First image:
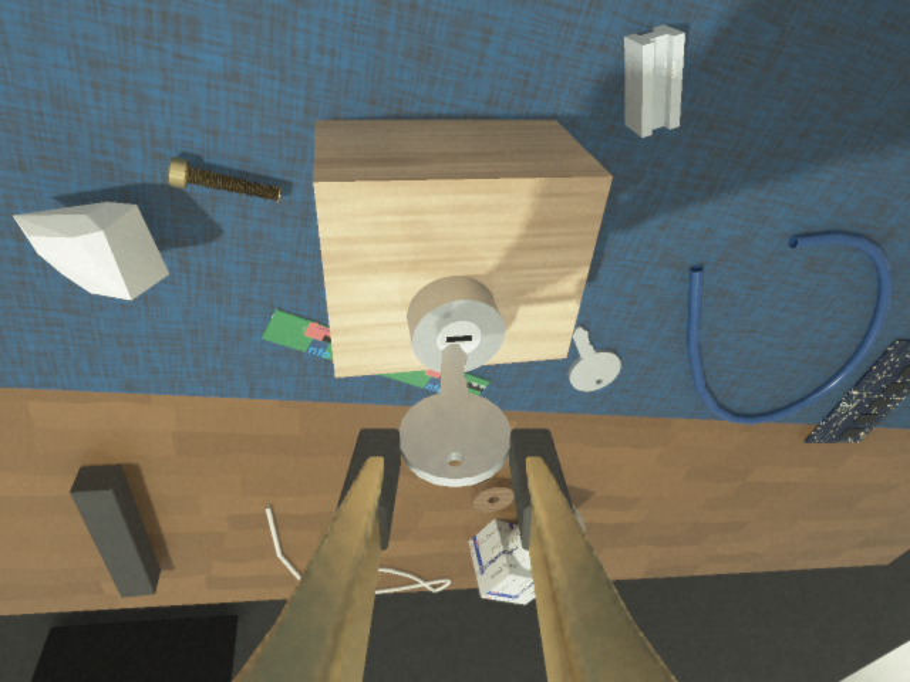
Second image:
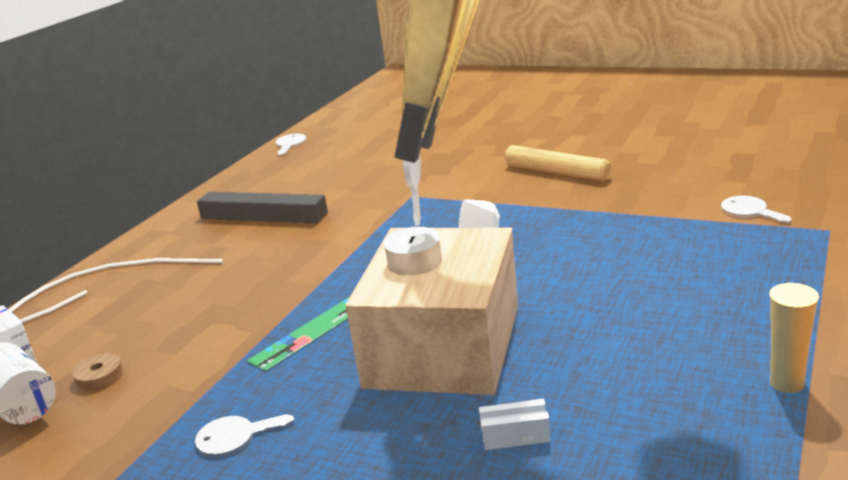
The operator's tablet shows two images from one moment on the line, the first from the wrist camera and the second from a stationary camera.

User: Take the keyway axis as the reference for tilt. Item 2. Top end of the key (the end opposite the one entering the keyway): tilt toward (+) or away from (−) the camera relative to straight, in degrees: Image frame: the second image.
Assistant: -11°
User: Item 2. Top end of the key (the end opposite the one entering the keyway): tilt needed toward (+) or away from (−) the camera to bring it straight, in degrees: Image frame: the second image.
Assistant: 11°
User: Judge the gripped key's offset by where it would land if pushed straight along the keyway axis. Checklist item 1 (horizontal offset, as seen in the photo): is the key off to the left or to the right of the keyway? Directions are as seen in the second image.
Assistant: Right
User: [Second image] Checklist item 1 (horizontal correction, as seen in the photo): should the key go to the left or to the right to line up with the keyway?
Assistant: Left
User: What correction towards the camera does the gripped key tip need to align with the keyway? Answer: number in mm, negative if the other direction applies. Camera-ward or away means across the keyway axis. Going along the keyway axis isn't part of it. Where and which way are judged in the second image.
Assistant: 1.7
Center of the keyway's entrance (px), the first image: [459, 338]
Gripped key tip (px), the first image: [454, 345]
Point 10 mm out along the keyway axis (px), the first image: [465, 360]
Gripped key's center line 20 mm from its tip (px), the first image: [454, 395]
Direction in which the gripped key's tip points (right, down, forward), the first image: [0.00, -0.64, 0.77]
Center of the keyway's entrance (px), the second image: [411, 239]
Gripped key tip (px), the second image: [417, 225]
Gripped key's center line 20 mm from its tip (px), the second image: [414, 186]
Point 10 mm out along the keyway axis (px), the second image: [409, 222]
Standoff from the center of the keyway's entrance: 7.0 mm
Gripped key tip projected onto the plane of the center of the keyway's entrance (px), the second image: [419, 237]
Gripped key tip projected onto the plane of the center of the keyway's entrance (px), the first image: [450, 331]
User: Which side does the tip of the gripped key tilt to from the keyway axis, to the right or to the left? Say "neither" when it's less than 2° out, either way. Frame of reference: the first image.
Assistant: Right
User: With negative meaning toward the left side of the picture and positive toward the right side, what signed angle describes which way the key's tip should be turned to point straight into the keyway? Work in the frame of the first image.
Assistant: -11°
